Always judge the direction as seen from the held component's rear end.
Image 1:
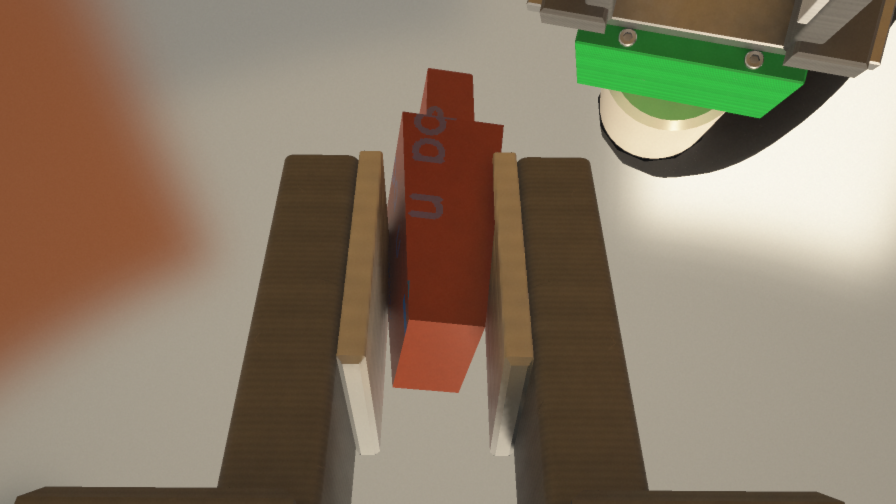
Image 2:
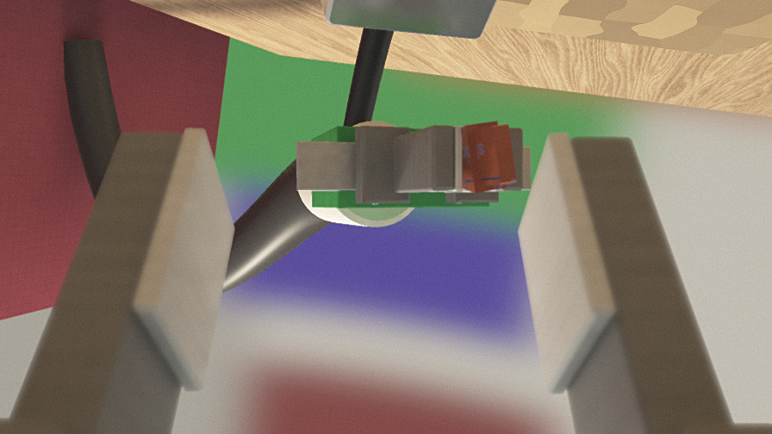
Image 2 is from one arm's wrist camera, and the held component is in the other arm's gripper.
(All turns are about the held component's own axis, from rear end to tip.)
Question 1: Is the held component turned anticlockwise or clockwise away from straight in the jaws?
Clockwise
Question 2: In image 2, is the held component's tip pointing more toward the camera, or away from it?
Toward
